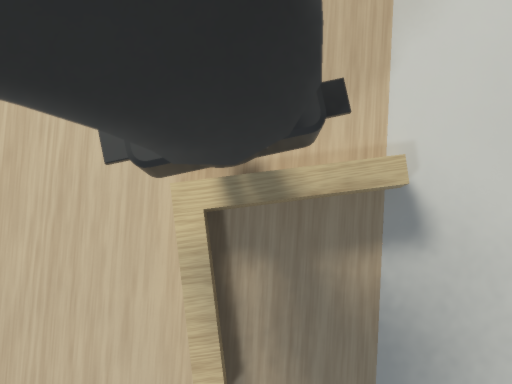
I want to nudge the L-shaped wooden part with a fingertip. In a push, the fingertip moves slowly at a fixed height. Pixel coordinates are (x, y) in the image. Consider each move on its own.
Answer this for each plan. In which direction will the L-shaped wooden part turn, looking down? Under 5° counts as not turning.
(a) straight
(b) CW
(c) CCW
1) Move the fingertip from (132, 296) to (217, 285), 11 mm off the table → c
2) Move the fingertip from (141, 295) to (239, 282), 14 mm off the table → c
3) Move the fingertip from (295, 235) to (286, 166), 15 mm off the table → c
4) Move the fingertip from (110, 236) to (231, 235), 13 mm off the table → a
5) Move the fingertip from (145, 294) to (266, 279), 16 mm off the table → c
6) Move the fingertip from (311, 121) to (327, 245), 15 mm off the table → b
